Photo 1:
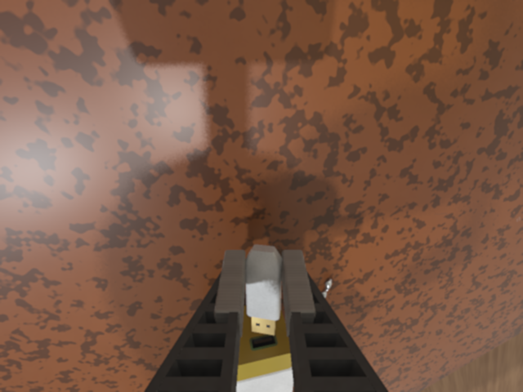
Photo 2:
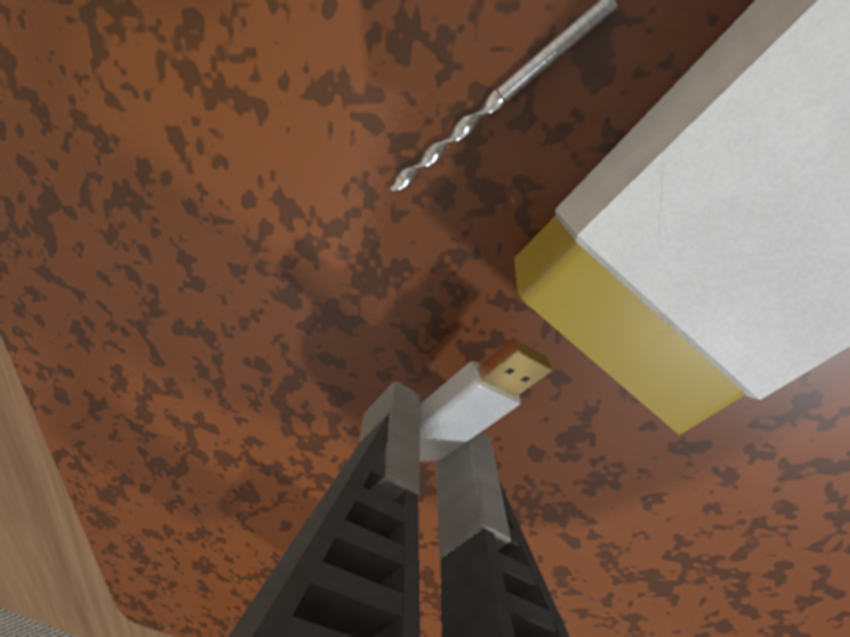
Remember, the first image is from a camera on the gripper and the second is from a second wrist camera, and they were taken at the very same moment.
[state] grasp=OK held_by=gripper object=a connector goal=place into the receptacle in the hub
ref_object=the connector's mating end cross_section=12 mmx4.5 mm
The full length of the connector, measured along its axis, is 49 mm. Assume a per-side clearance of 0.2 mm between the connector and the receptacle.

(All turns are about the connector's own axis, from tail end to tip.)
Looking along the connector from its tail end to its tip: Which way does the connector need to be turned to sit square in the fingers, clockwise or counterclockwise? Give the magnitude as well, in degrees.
Counterclockwise, 11.2°
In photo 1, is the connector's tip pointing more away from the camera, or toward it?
Away
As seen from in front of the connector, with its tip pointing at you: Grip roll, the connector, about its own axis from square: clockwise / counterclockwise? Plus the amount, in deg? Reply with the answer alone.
Counterclockwise, 11.2°
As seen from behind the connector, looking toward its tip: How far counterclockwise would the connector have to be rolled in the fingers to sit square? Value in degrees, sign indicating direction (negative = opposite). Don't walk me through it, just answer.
11.2
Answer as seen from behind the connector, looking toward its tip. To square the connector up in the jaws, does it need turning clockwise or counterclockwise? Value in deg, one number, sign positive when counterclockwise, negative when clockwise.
11.2
